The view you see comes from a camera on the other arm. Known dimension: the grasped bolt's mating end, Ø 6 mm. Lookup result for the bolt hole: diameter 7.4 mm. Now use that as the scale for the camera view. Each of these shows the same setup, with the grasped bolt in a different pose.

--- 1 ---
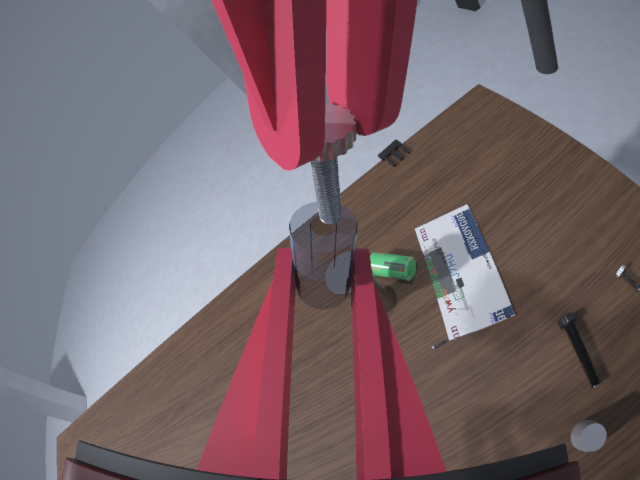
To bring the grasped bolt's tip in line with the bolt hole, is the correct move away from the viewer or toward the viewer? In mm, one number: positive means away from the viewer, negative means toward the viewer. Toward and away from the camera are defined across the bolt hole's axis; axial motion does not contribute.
-0.7
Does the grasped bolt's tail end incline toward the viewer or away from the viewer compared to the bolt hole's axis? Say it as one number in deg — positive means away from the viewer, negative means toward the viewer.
-5
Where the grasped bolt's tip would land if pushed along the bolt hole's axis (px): (330, 223)
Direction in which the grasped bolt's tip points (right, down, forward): [0.10, 0.56, 0.82]

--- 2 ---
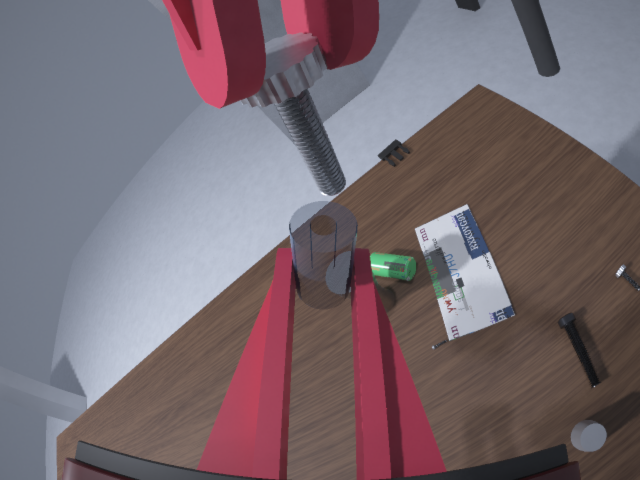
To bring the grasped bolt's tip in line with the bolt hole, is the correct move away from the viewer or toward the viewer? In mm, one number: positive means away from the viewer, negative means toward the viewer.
9.1
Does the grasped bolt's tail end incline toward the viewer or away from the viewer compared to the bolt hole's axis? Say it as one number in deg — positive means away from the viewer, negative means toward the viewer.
-7
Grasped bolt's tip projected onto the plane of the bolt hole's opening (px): (330, 252)
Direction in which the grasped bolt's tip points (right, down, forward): [0.32, 0.52, 0.80]
